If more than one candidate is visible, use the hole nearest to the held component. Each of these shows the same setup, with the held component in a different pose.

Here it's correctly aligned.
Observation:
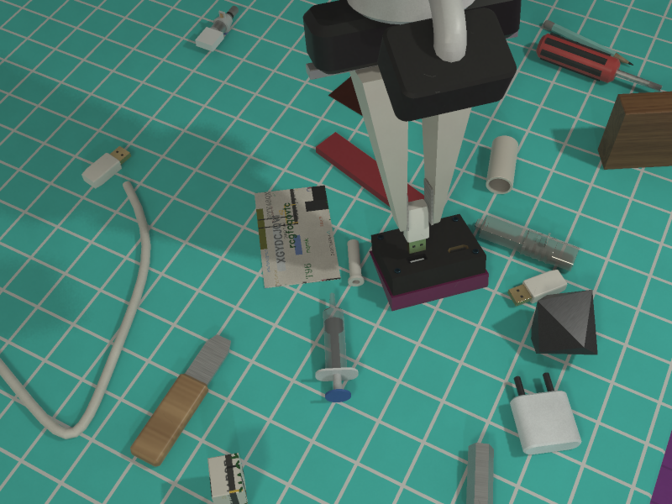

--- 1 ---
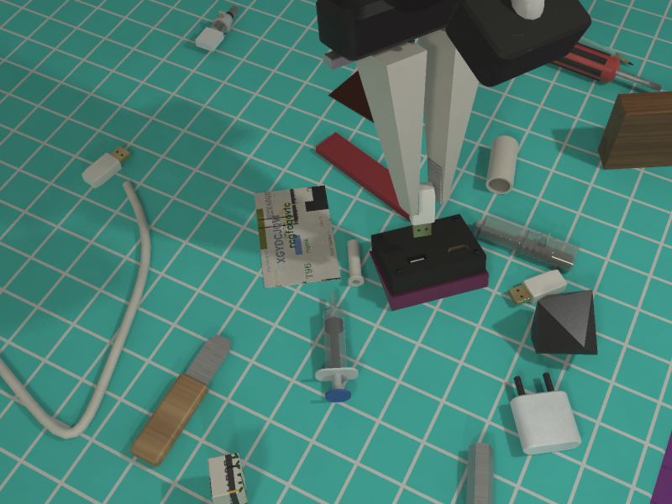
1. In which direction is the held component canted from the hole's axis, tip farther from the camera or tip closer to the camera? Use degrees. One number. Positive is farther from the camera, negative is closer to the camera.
-2.4
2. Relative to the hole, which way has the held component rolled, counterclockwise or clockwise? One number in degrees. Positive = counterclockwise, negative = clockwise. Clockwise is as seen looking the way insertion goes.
-5.0
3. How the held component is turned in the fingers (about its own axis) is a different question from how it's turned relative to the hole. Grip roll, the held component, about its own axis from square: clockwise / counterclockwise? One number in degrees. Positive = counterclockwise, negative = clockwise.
-21.2
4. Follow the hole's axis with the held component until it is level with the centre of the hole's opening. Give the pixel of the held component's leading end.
[422, 256]

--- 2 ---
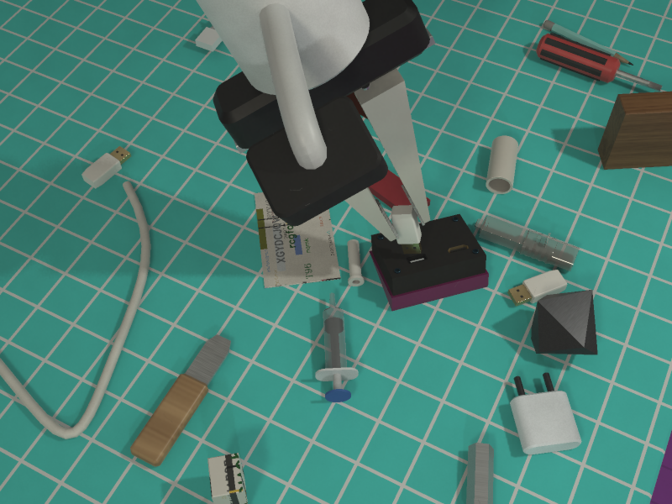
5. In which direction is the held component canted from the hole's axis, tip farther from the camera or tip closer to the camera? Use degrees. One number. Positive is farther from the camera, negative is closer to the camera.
3.8
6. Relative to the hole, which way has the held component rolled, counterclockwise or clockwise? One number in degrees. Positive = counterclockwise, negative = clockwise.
-28.2
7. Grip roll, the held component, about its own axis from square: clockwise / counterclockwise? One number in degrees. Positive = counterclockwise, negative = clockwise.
-27.6
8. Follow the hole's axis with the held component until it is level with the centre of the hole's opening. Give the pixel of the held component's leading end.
[413, 259]

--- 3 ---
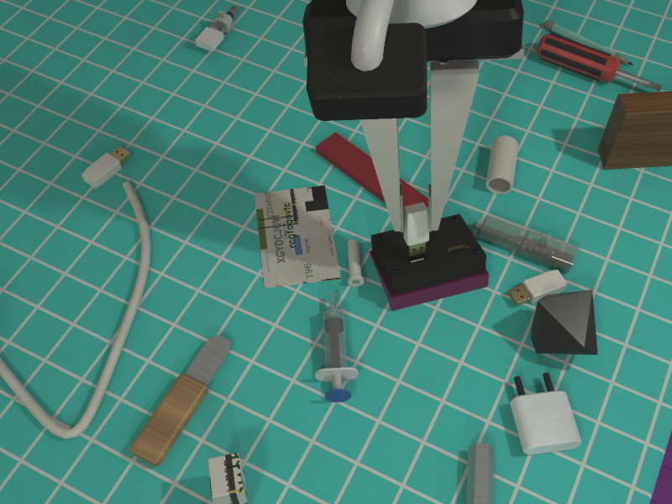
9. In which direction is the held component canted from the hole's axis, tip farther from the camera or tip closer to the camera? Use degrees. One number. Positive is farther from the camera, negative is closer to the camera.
0.1
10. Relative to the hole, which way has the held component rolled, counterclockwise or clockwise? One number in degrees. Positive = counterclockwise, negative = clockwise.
0.0
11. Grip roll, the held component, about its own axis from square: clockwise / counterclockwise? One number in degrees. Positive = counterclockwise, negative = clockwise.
19.5
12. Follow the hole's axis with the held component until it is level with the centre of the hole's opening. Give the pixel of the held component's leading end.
[416, 258]

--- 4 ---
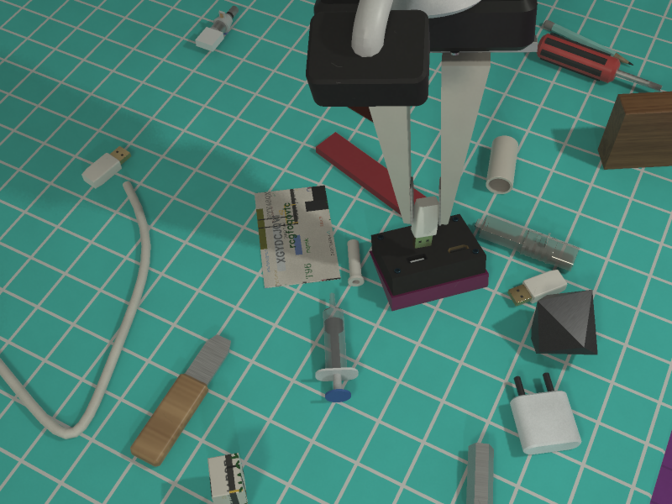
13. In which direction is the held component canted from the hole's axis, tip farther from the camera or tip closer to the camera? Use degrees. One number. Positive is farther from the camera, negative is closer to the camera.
3.2
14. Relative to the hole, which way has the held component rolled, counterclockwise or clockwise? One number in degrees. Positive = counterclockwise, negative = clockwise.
-1.1
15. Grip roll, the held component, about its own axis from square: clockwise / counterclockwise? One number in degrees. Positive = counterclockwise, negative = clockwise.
21.7
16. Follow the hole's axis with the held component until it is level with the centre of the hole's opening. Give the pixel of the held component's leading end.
[422, 257]
